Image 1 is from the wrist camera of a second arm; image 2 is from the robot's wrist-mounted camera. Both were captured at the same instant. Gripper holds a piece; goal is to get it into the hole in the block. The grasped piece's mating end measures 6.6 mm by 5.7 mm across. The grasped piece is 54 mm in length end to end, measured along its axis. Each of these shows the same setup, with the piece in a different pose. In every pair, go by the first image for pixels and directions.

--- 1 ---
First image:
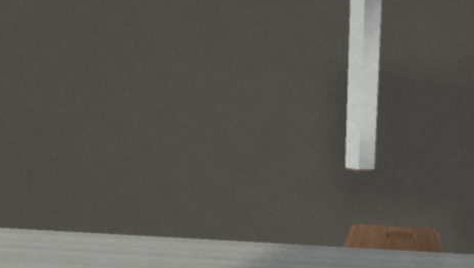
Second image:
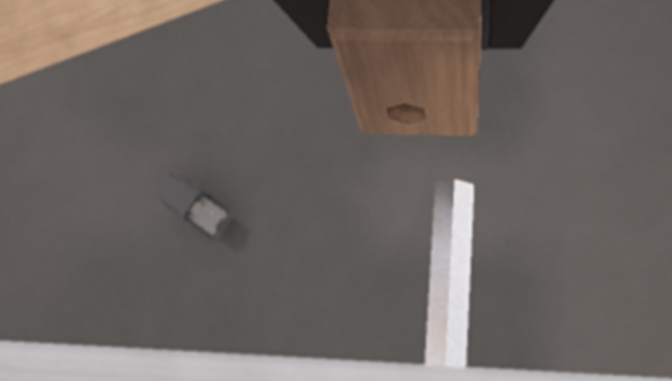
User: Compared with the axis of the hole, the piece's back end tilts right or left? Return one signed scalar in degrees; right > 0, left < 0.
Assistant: 0

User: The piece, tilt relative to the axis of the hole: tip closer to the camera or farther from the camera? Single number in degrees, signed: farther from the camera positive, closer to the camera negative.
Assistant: 0

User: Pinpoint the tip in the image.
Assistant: x=360, y=169

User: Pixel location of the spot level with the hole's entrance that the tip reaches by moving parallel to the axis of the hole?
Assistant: x=358, y=241

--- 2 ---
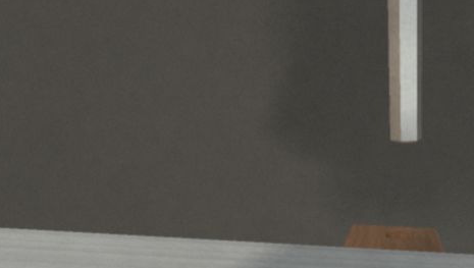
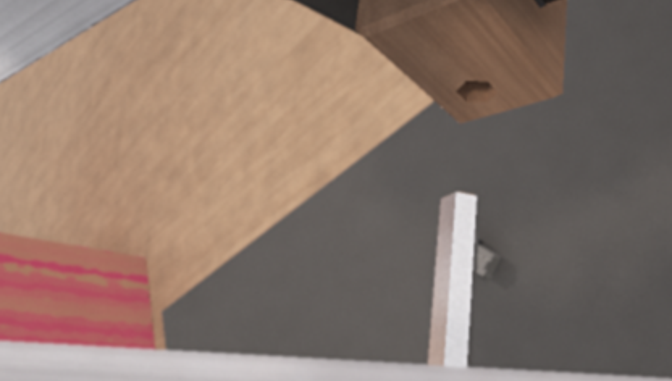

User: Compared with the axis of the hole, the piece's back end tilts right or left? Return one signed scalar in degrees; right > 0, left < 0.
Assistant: -4

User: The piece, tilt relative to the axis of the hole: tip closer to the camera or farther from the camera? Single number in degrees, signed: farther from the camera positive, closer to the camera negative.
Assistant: 4

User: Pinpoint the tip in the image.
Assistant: x=406, y=141

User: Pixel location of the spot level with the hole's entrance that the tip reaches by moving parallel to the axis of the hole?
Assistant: x=400, y=237

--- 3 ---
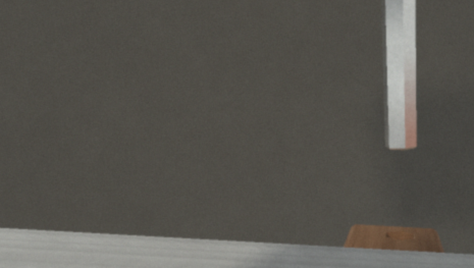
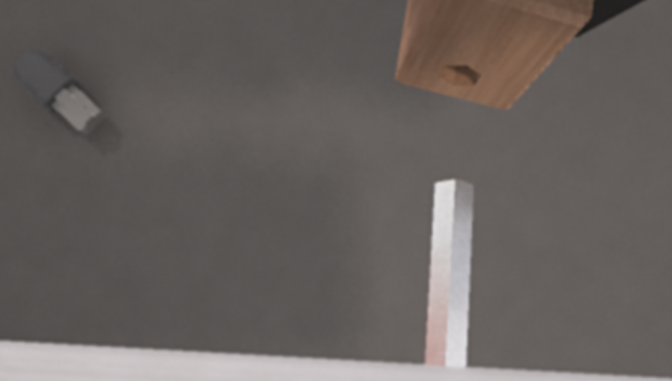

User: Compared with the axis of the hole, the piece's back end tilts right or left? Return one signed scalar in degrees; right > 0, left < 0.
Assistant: -4

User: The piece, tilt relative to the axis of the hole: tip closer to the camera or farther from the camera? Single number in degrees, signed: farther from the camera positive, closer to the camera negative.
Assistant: 4

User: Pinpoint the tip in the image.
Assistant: x=400, y=148

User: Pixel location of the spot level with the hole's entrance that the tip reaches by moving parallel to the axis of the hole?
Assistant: x=395, y=239

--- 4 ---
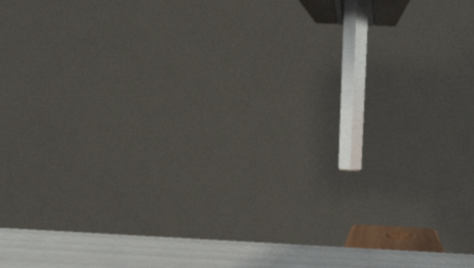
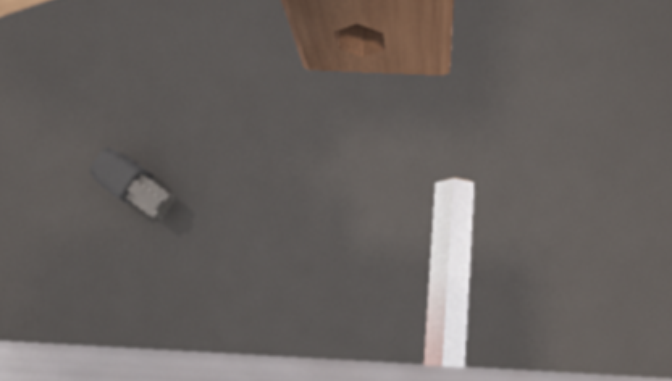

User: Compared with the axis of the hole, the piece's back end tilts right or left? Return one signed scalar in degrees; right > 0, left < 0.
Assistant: 0

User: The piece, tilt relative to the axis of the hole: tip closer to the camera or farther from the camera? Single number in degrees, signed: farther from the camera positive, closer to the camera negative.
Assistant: -1

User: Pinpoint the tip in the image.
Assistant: x=349, y=169

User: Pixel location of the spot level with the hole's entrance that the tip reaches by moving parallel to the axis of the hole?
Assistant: x=348, y=213
